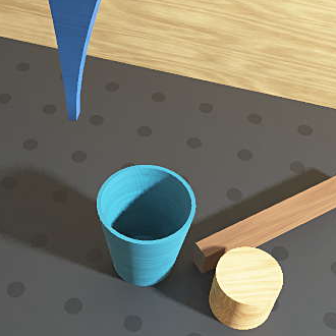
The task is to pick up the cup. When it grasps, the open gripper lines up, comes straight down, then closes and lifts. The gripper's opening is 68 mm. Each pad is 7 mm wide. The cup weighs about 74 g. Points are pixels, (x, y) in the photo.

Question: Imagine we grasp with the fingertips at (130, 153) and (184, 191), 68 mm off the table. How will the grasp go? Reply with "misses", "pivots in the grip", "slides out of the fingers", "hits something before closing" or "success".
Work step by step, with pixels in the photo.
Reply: Way in: clear.
Between the pads: nothing. They close 4 mm to the side of it.
Answer: misses
